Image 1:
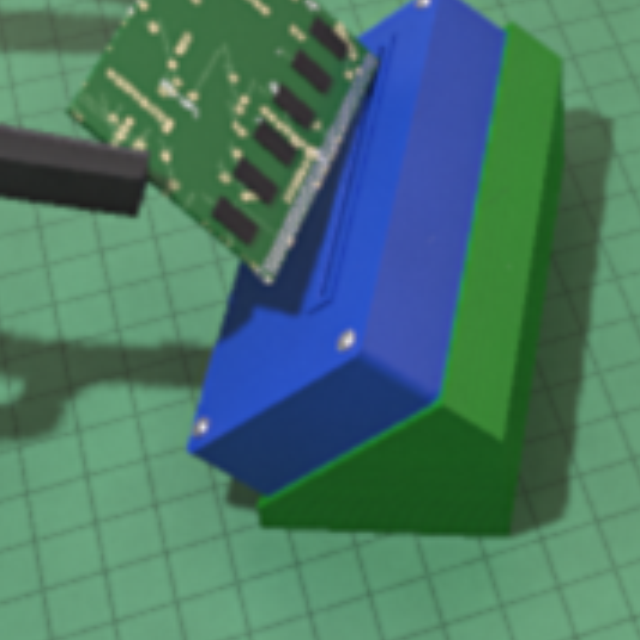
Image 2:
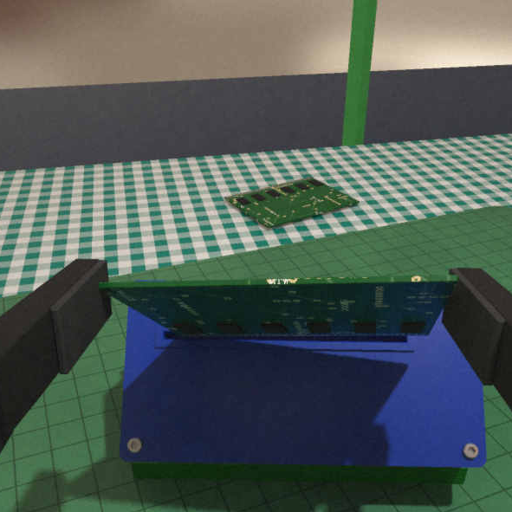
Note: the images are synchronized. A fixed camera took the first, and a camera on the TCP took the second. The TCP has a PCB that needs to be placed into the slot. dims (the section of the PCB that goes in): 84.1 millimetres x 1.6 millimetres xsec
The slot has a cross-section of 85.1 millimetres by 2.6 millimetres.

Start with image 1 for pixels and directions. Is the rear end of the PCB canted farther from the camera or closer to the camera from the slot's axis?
farther
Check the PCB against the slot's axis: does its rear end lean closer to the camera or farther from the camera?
farther
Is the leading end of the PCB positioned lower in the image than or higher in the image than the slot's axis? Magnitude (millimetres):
4 mm lower
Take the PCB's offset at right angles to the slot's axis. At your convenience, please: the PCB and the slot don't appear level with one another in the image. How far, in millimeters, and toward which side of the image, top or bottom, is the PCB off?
Toward the bottom, 4 mm
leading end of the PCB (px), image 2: x=299, y=333
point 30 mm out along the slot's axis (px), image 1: x=261, y=102
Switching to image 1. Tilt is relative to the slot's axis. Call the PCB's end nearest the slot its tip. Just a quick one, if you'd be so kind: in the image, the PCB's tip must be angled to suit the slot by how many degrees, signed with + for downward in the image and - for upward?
-7°
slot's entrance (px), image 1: x=352, y=164
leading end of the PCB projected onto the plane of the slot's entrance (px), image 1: x=348, y=178
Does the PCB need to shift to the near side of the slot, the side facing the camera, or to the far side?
far
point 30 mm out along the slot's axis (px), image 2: x=287, y=319
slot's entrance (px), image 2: x=284, y=336
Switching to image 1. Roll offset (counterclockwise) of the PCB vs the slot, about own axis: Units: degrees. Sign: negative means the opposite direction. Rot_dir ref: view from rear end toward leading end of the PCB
-1
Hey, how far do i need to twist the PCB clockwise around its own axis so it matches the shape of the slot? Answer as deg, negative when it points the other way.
-1
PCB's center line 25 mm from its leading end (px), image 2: x=289, y=317
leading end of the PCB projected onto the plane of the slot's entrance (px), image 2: x=298, y=337
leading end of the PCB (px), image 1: x=328, y=164
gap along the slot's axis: 7 mm
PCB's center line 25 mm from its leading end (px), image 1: x=255, y=101
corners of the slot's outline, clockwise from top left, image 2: x=167, y=331, x=403, y=334, x=403, y=342, x=166, y=338
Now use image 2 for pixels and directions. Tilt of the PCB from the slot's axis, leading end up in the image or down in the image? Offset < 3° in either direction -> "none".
none
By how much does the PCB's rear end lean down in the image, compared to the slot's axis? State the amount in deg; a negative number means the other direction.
-1
